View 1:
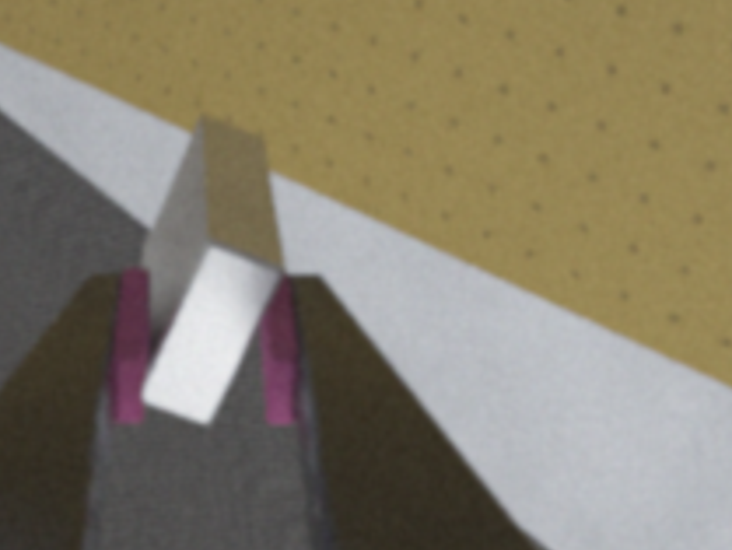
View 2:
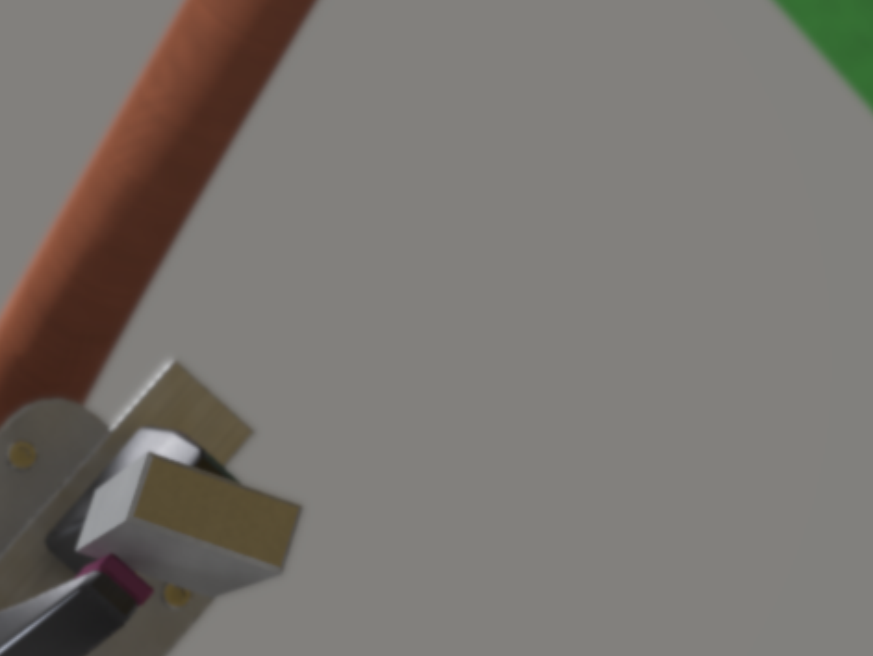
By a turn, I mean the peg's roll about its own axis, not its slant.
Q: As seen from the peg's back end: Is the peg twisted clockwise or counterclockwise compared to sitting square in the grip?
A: clockwise
